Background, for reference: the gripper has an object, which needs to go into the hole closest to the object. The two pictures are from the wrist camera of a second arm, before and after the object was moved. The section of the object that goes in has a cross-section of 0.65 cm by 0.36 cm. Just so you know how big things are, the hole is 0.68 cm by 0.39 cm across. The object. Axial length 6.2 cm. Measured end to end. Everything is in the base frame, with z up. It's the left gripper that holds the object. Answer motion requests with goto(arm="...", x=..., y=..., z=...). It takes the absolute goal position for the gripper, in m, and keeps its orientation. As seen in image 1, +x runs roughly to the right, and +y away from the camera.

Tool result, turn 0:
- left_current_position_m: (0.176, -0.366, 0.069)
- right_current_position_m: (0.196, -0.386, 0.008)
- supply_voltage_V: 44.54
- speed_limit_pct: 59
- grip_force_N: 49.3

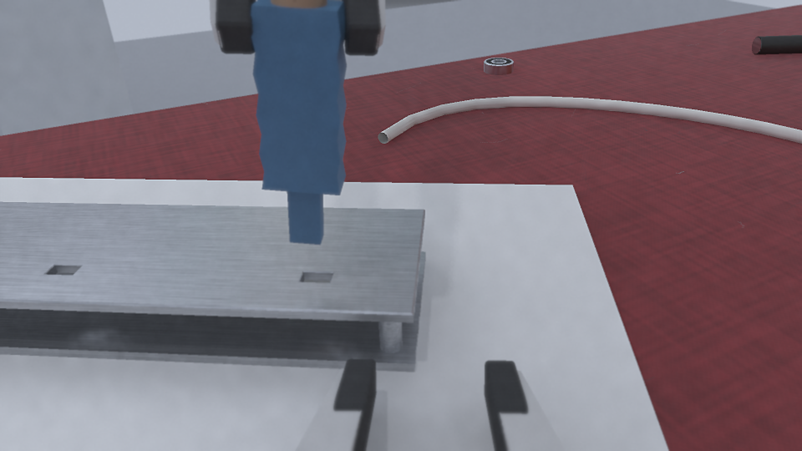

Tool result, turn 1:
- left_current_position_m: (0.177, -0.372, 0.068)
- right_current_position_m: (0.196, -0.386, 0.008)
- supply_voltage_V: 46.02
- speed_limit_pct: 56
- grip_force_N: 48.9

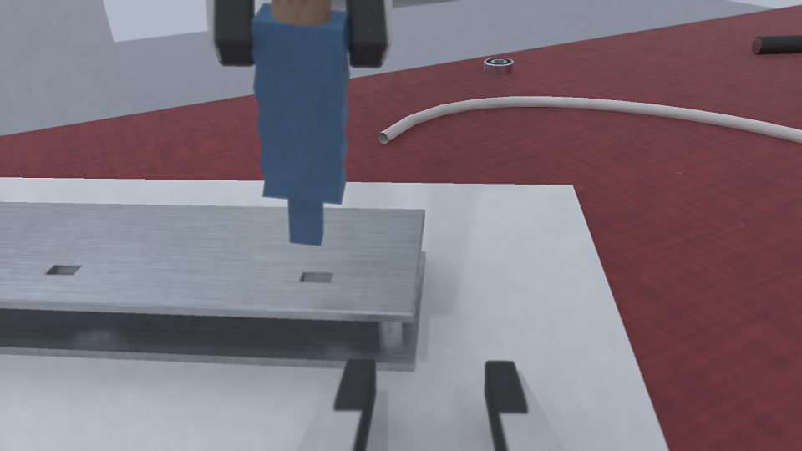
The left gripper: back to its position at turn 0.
goto(arm="left", x=0.176, y=-0.366, z=0.069)
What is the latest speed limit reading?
56%
